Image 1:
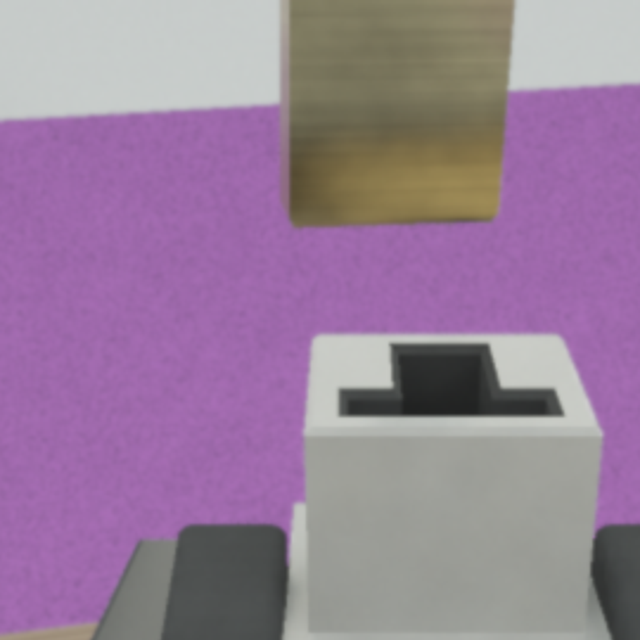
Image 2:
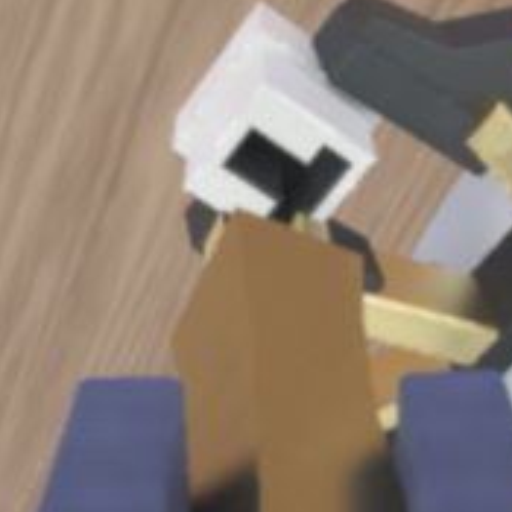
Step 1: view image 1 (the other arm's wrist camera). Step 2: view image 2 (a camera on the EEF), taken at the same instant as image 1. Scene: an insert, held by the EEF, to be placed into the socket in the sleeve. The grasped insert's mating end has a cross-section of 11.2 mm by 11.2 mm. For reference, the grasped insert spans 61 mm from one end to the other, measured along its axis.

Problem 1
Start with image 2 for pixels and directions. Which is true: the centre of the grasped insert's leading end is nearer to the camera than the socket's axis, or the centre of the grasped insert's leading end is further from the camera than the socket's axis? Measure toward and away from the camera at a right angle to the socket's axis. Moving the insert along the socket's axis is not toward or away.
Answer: further
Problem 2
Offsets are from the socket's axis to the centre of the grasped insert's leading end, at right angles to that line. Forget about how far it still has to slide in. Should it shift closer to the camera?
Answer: Yes
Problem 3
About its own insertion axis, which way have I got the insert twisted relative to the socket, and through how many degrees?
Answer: Counterclockwise, through 11 degrees.
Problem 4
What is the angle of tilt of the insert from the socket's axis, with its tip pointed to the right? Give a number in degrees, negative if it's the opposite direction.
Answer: -3
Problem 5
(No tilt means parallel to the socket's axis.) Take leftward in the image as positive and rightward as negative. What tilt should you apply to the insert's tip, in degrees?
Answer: -3°
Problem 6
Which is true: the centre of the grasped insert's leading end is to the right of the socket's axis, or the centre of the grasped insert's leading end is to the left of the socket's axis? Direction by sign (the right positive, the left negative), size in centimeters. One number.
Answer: -0.2
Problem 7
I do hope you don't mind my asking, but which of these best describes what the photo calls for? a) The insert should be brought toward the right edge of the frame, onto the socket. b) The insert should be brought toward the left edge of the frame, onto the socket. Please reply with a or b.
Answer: a
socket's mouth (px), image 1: (445, 377)
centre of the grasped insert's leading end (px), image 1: (373, 197)
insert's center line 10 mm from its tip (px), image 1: (379, 5)
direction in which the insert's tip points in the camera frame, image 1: [-0.02, 0.86, 0.51]
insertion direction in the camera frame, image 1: [0.00, 0.88, 0.47]
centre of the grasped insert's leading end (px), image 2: (259, 244)
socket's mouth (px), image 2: (279, 175)
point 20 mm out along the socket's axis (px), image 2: (282, 255)
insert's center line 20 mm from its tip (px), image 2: (269, 340)
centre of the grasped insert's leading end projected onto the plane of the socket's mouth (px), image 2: (258, 202)
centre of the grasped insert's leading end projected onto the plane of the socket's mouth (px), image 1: (372, 377)
